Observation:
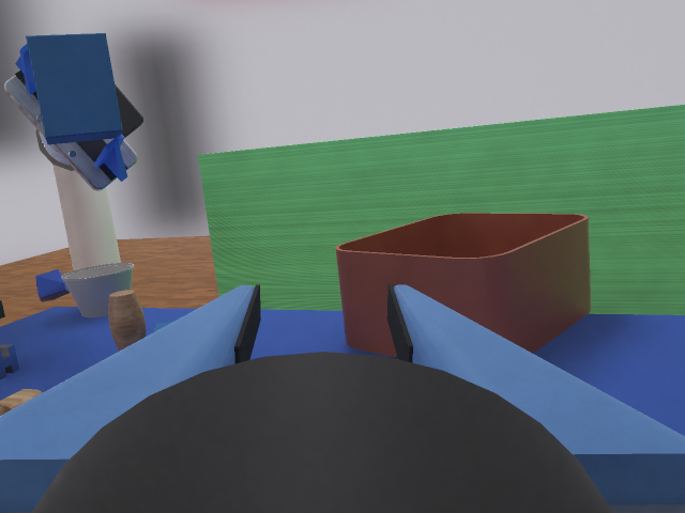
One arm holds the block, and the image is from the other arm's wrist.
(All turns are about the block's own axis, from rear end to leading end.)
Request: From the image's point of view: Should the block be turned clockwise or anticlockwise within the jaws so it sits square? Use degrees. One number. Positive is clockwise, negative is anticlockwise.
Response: -31.7

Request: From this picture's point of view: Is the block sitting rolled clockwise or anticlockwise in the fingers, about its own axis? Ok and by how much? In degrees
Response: clockwise, 31.7°
